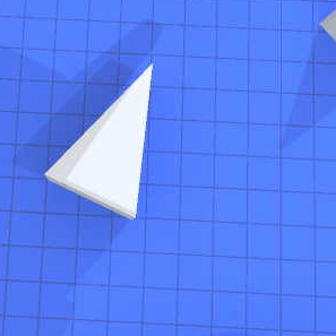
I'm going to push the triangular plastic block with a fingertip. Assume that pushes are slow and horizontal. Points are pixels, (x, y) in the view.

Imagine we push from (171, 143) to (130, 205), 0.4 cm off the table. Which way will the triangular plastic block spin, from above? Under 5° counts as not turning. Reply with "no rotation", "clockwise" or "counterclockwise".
clockwise
